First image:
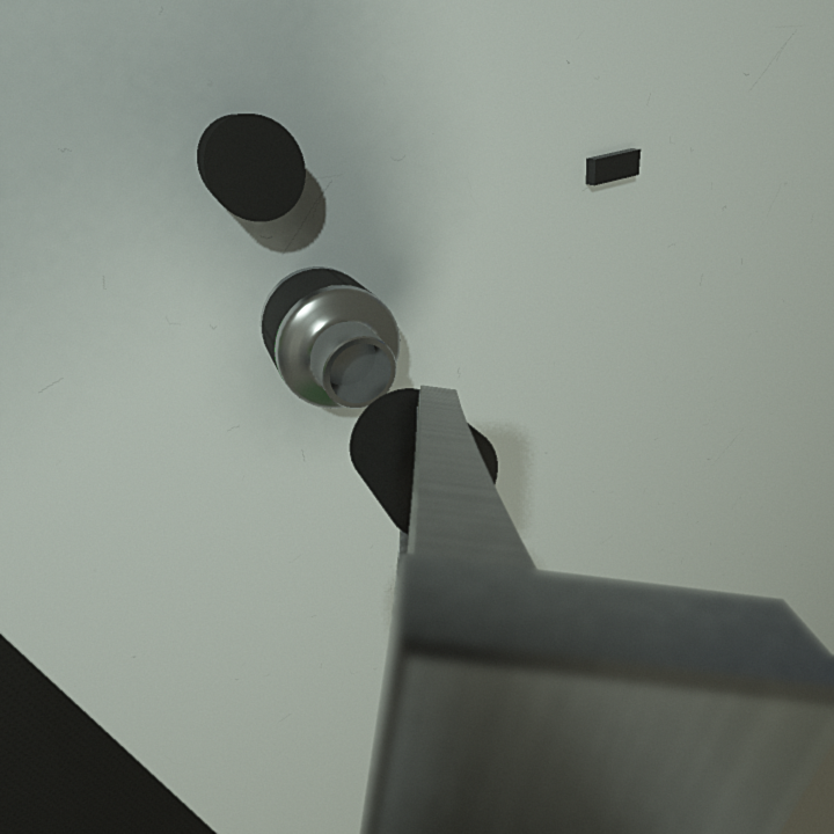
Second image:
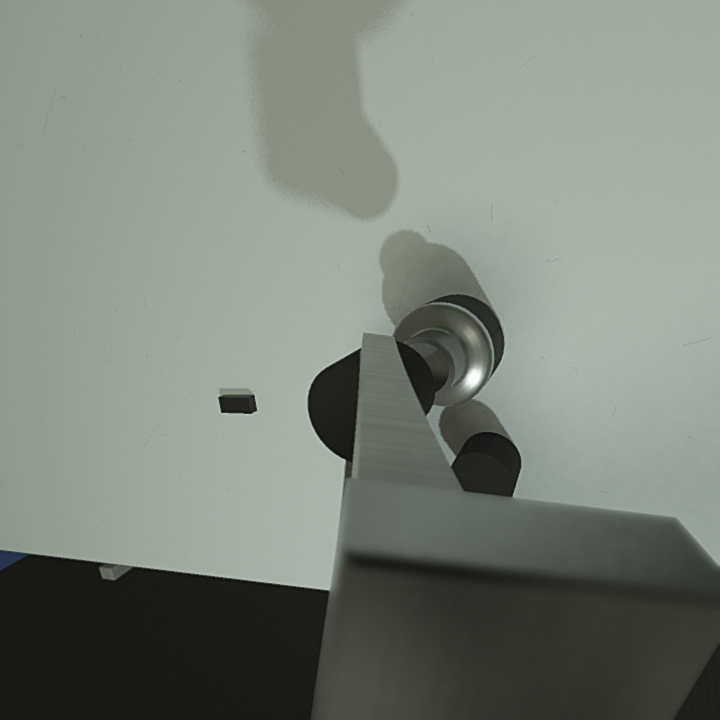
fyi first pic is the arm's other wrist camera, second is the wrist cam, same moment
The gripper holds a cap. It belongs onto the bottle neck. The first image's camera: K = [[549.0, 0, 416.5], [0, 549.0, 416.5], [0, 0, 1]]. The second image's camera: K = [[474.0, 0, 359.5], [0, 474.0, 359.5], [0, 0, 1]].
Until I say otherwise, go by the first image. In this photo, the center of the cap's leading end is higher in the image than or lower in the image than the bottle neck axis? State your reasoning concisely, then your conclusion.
Leading end at (400, 438), bottle neck at (361, 374)
Gap along the axis ≈ 39.0 mm
Pushed straight on, it lands at (359, 386)
Its miss has a component of 12.4 px down in the image
Scale that way ≈ 2.58 px/mm
Offset = 12.4 / 2.58 = 4.8 mm
Final answer: Lower

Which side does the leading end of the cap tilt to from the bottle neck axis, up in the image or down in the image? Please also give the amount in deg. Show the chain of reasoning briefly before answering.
Leading end at (400, 438)
10 mm back along its center line: (414, 453)
If it were straight, that would be at (414, 455)
The difference has a component of 1.4 px up in the image
At about 2.99 px/mm, that's 1.4 / 2.99 = 0.5 mm
Its tail end leans asin(0.5 / 10) = 3° that way, so its leading end points down in the image
Final answer: Down, 3°
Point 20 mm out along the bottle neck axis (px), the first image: (380, 397)
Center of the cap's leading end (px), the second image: (390, 384)
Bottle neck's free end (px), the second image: (422, 368)
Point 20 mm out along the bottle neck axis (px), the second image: (406, 382)
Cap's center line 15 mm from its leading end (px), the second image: (372, 399)
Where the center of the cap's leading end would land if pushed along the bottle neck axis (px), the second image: (425, 358)

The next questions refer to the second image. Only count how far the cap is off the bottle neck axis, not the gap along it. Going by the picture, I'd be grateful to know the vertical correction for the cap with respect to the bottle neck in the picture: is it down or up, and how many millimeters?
Down, 4.8 mm
